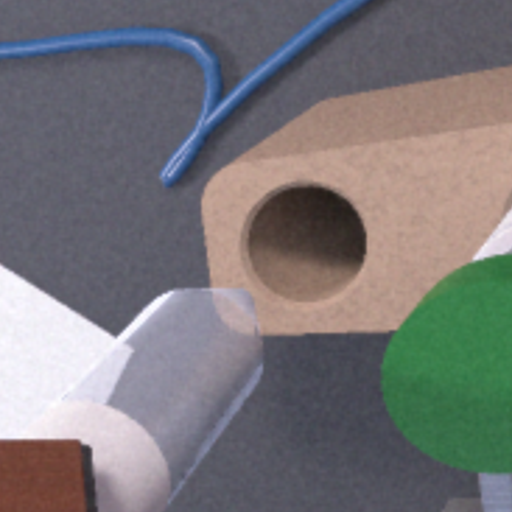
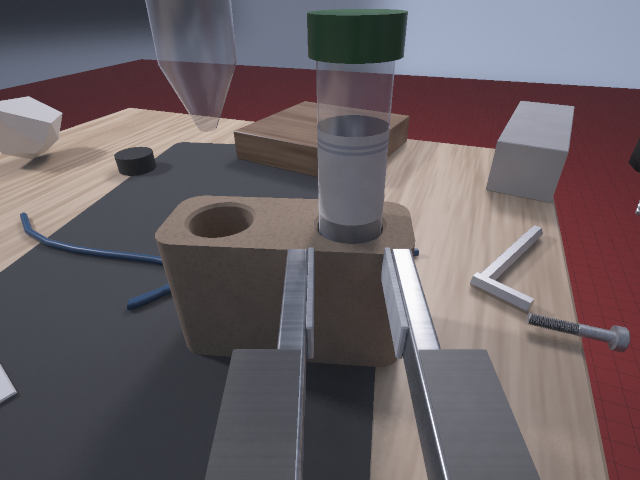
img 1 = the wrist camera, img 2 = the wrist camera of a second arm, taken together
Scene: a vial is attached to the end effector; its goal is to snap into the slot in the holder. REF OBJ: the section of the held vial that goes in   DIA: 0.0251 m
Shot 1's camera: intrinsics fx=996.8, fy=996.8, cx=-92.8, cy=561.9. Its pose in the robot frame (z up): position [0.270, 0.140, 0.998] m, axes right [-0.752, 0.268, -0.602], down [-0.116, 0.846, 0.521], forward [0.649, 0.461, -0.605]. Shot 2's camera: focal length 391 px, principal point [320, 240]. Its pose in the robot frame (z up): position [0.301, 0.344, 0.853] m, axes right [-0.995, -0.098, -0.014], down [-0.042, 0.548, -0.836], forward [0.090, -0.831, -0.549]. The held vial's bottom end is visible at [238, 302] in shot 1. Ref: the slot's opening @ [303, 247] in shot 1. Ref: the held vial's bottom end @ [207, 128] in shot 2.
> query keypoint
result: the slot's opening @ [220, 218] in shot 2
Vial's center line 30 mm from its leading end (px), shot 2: [194, 37]
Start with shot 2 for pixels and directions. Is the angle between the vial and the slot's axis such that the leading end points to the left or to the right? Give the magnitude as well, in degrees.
Left, 1 deg
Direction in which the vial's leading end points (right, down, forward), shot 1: [0.55, -0.57, 0.61]
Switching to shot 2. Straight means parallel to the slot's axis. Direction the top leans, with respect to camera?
Toward the camera.
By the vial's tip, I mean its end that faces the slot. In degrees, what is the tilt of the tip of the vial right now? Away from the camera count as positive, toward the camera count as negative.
+4°
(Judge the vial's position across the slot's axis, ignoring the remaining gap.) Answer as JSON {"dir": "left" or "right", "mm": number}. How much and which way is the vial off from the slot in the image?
{"dir": "right", "mm": 1.0}
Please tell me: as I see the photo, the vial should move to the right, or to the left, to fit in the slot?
To the left
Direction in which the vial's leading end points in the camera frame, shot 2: [-0.03, 0.80, 0.59]
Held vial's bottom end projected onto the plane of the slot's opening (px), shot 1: [305, 242]
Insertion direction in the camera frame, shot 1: [0.60, -0.52, 0.61]
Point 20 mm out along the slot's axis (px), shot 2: [213, 173]
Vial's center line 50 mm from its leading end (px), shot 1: [136, 422]
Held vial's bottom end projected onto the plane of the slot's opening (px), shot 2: [223, 217]
